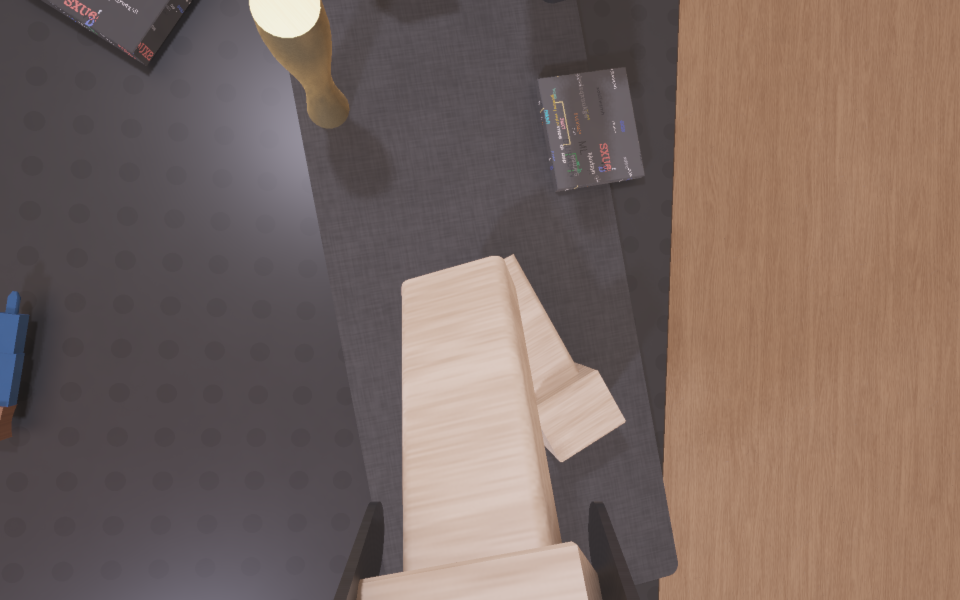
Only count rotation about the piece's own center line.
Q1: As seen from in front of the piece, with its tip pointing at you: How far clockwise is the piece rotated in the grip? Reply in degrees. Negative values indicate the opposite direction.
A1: +16.6
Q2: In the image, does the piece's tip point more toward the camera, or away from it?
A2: Away
